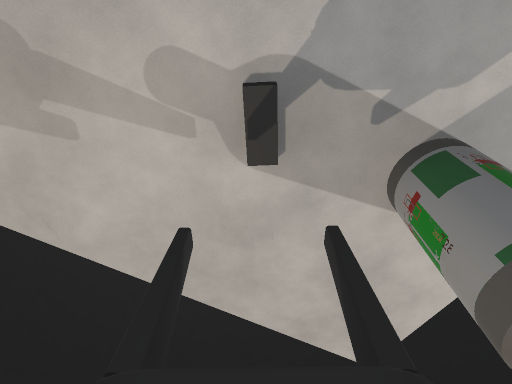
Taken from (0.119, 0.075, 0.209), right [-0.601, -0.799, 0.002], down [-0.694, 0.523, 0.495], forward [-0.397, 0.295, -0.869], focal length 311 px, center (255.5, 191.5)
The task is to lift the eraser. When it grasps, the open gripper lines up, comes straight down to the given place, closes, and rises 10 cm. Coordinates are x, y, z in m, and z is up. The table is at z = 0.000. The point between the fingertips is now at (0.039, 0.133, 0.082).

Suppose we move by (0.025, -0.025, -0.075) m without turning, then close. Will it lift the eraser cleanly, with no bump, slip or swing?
Yes.

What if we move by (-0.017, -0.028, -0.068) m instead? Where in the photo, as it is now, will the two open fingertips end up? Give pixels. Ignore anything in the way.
(255, 172) and (352, 171)

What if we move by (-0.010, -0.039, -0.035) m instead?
(262, 177) and (378, 176)

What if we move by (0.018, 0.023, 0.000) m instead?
(134, 235) and (267, 233)

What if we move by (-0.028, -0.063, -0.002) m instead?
(325, 208) and (463, 206)

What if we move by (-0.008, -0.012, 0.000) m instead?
(220, 236) and (353, 234)

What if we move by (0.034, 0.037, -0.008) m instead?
(99, 219) and (228, 217)

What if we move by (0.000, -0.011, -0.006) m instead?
(210, 219) and (341, 217)

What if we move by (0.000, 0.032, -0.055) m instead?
(172, 209) and (269, 208)
